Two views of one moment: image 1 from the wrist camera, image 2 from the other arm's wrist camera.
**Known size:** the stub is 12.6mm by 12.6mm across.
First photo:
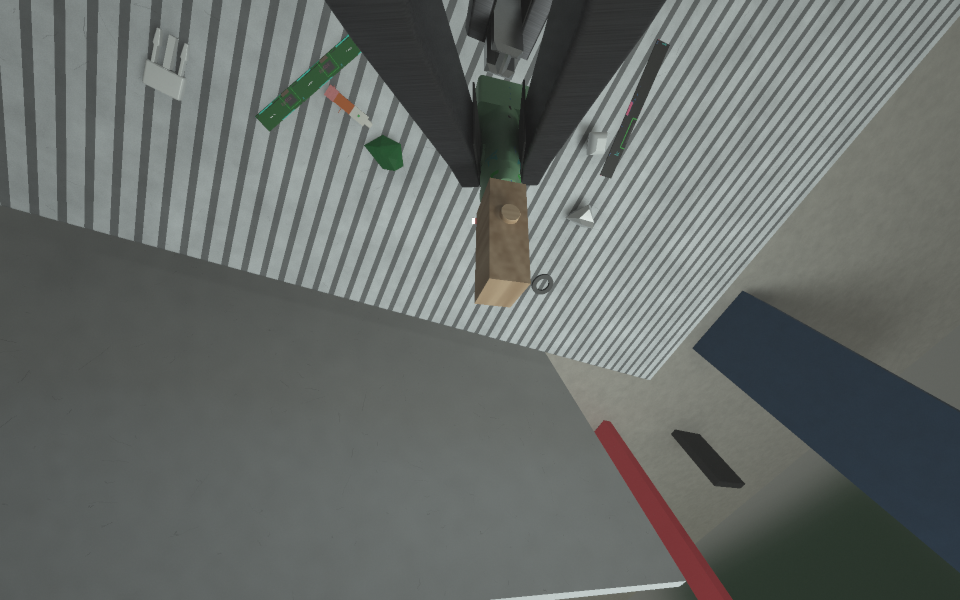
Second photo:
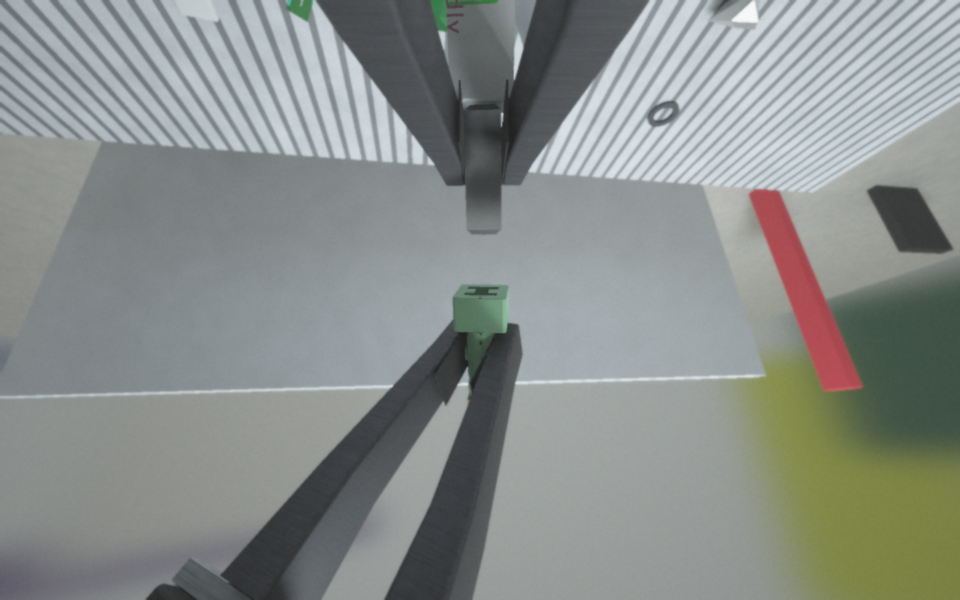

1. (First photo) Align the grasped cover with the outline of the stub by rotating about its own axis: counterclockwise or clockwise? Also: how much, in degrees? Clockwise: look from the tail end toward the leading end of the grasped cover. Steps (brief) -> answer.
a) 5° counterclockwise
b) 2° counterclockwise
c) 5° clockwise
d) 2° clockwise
Across its leading end, its midline runs from (472,99) to (524,111)
Matched to the stub, that would run from (473,97) to (523,113)
So it's rolled about 5° counterclockwise
Answer: c
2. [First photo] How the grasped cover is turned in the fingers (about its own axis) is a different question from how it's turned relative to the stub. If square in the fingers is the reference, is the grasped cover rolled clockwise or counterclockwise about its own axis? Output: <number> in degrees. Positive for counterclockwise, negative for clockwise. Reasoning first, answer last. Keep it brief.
Across its leading end, its midline runs from (472,99) to (524,111)
Square in the fingers, that would run from (472,106) to (525,104)
So it's rolled about 17° clockwise
Answer: -17
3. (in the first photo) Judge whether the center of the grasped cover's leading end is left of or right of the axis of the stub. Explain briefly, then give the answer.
Leading end at (499,105), stub at (503,64)
Gap along the axis ≈ 23.1 mm
Pushed straight on, it lands at (498,66)
Its miss has a component of 4.6 px left
Scale that way ≈ 2.44 px/mm
Offset = 4.6 / 2.44 = 1.9 mm
Answer: Left
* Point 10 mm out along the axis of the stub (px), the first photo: (503,80)
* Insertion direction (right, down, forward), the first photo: [0.02, -0.92, 0.40]
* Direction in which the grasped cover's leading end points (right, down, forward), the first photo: [0.02, -0.92, 0.40]
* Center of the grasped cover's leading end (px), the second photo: (481,290)
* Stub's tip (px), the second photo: (484,233)
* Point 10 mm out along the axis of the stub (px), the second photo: (484,259)
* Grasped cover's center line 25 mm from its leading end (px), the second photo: (482,347)
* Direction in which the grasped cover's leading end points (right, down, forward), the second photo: [-0.02, -0.96, -0.30]
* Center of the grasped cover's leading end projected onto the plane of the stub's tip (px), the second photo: (480,233)
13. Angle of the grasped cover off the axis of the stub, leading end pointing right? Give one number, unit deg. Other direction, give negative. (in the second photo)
0
